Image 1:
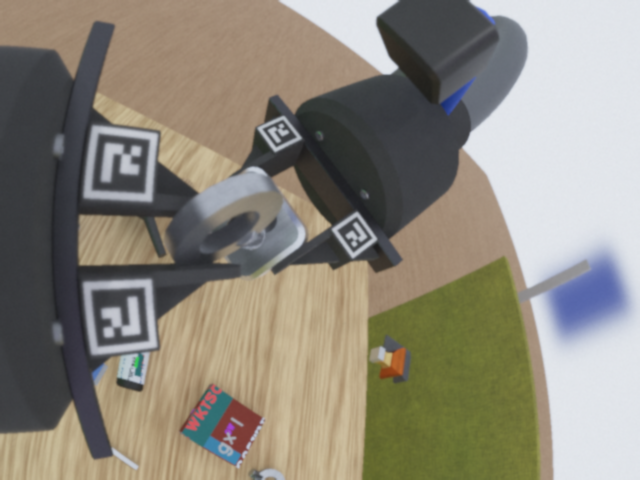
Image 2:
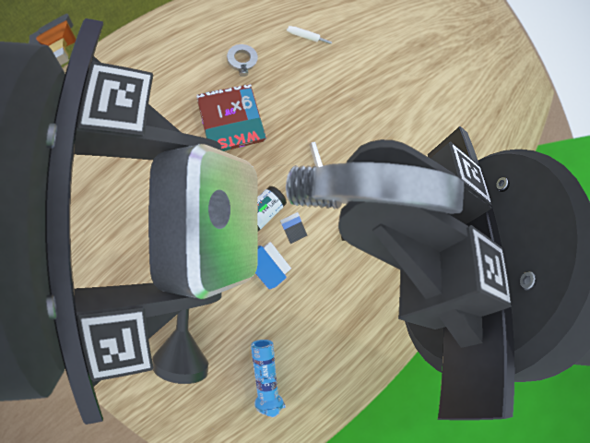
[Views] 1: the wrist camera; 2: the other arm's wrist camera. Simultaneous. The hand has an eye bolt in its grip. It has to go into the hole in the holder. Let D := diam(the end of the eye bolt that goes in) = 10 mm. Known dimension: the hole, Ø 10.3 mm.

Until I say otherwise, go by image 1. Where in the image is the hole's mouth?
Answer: (264,220)

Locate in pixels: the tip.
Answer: (251,235)

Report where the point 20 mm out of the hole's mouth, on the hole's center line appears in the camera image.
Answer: (249,216)

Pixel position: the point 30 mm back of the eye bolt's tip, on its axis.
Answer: (212,218)

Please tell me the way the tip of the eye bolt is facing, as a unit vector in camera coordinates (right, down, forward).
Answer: [0.10, 0.11, 0.99]

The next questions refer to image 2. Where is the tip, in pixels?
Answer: (293,185)

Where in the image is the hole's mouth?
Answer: (220,209)

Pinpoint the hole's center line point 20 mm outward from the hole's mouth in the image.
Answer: (291,207)

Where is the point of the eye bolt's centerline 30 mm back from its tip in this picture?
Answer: (420,195)

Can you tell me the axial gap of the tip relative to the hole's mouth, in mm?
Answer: 19.3 mm

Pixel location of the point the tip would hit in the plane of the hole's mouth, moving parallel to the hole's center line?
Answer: (226,189)

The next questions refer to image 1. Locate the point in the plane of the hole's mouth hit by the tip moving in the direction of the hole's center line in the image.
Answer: (266,236)

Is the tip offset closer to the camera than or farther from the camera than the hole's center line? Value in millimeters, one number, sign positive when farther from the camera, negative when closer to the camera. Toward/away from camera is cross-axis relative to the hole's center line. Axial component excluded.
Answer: -1.8

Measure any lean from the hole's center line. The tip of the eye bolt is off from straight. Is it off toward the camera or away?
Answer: toward

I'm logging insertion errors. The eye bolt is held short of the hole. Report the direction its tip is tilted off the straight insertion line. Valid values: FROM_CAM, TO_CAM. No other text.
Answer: TO_CAM

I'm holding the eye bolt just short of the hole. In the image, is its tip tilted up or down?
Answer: Down

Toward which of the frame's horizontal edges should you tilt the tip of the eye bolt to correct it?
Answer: Toward the top edge
